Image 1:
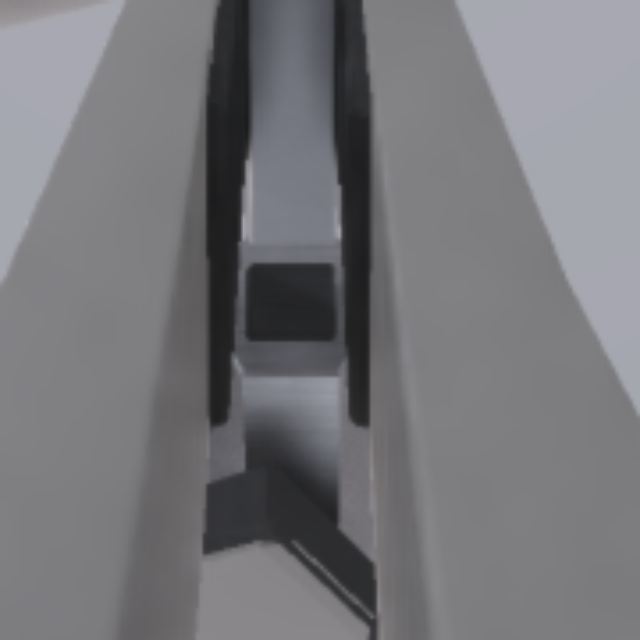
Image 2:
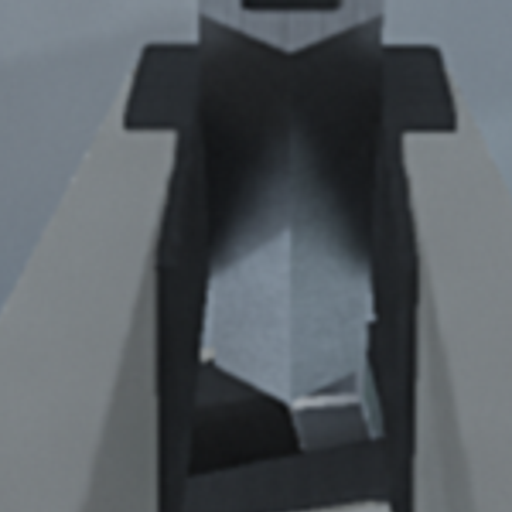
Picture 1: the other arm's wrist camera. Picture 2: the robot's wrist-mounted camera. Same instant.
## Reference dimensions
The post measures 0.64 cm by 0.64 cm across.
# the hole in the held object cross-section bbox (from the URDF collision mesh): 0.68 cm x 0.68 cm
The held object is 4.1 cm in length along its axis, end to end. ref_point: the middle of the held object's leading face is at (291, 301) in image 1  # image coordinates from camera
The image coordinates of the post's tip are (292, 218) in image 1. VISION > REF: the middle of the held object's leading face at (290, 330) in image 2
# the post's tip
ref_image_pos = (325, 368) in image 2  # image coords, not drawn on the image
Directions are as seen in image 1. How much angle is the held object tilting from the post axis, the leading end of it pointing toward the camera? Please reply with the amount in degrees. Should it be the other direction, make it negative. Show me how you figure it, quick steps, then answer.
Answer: Leading end at (291, 301)
20 mm back along its center line: (293, 458)
If it were straight, that would be at (291, 496)
The difference has a component of 35.2 px away from the camera
At about 10.41 px/mm, that's 35.2 / 10.41 = 3.4 mm
Its rear end leans asin(3.4 / 20) = 10° that way, so its leading end points toward the camera
Final answer: 10

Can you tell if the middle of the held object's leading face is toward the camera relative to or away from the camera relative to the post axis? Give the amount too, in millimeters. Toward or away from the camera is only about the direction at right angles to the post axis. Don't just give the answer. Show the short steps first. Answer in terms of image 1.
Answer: Image 1: leading end at (291, 301), post at (292, 218)
Image 2: leading end at (290, 330), post at (325, 368)
Let g be the gap along the axis, d the offset away from image 1's camera, and s the offset to the right in image 1
s ≈ -0.1 mm
In image 1 it looks 5.8 mm out along the axis: 0.75 g - 0.66 d = 5.8
In image 2 it looks -1.9 mm across the axis (right is positive): 0.97 d + 0.24 s = -1.9
Solving: g = 6.0 mm, d = -1.9 mm
Final answer: 1.9 mm toward

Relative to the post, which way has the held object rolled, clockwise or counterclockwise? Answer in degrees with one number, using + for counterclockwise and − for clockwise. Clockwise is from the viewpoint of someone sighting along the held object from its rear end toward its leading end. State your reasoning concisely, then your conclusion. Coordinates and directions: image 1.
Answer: Across its leading end, its midline runs from (202, 301) to (380, 301)
Matched to the post, that would run from (202, 301) to (380, 301)
So it's rolled about 0°
Final answer: 0
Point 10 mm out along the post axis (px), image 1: (292, 322)
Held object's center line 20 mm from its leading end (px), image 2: (290, 176)
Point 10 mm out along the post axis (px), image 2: (305, 300)
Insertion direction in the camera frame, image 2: [0.18, 0.73, 0.66]
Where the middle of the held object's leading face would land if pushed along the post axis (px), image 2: (302, 370)
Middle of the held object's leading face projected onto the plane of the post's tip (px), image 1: (291, 237)
